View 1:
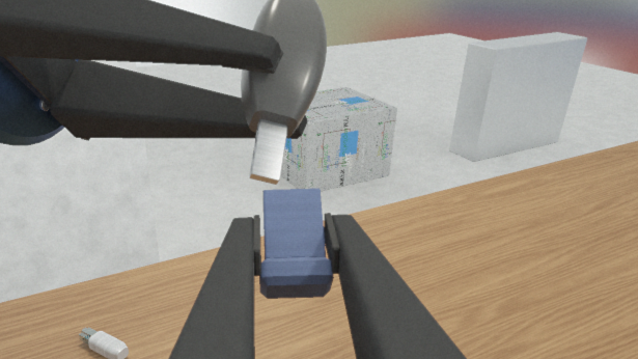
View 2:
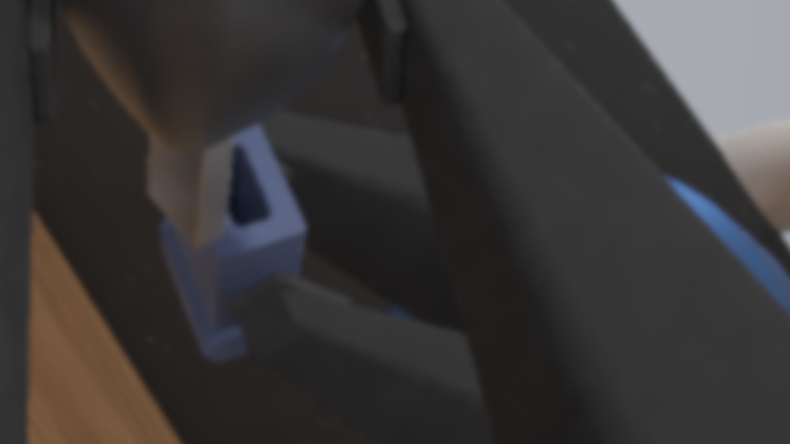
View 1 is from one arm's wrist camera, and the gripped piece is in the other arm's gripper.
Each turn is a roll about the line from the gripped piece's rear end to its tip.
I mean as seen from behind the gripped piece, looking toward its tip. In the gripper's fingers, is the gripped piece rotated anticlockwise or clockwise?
anticlockwise
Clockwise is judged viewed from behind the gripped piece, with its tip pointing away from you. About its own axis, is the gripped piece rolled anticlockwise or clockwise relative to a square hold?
anticlockwise
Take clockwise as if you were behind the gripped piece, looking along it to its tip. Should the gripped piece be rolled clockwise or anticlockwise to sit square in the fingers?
clockwise
